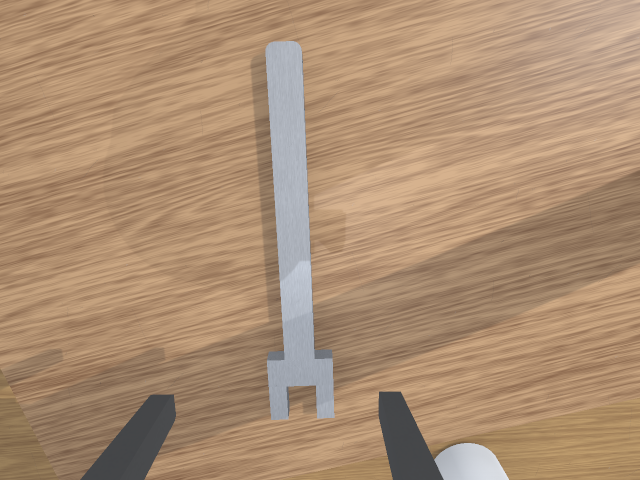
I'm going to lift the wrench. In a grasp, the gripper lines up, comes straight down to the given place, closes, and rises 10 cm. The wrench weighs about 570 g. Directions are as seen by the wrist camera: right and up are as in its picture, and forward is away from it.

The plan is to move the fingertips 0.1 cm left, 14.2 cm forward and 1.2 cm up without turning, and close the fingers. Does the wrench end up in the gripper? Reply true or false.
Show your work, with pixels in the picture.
Open fingertips: (253, 297) and (345, 296)
Their height above the table: 0.5 cm
Way in: clear.
The fingers overlap it by 0.7 cm from their tips.
Width at the pads: 2.1 cm
Once gripped, the pads press on it head-on.
Weight: about 570 g
Center of mass: (295, 266), 2.1 cm horizontally from the middle of where it's gripped
The pads can hold that.
Answer: true
